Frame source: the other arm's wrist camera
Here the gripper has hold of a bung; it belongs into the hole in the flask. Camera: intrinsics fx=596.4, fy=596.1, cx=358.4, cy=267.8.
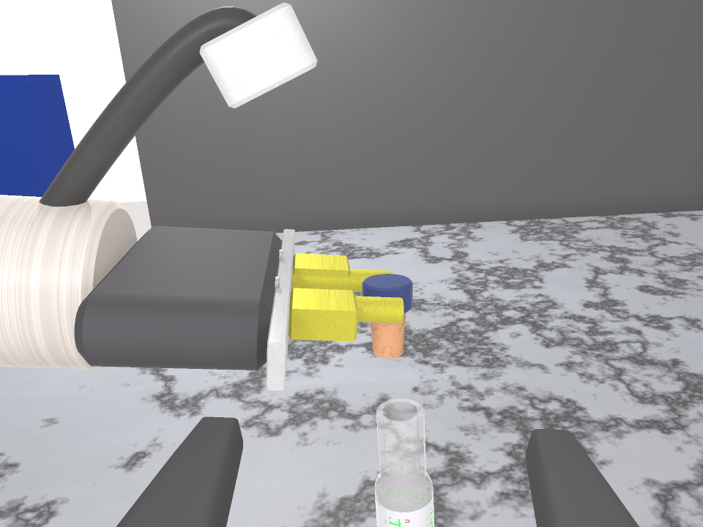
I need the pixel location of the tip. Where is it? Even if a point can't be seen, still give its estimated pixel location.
[387, 352]
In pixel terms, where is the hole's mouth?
[400, 410]
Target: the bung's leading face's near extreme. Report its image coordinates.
[388, 358]
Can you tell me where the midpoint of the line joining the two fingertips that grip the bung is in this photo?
[396, 295]
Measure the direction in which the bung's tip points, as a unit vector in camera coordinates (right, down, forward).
[0.02, 0.96, 0.29]
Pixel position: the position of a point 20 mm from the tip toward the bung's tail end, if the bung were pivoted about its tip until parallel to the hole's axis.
[385, 309]
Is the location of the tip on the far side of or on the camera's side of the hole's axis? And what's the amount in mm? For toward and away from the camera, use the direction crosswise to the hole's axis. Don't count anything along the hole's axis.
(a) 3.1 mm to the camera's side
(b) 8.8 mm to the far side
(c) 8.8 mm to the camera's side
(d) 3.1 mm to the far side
d
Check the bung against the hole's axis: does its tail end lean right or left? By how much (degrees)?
2 degrees right
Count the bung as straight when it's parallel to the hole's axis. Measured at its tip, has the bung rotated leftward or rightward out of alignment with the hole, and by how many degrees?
Leftward, 2°
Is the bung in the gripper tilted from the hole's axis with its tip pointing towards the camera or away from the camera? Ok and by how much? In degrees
1 degree towards
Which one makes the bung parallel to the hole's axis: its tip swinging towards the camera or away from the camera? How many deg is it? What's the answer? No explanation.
1 degree away
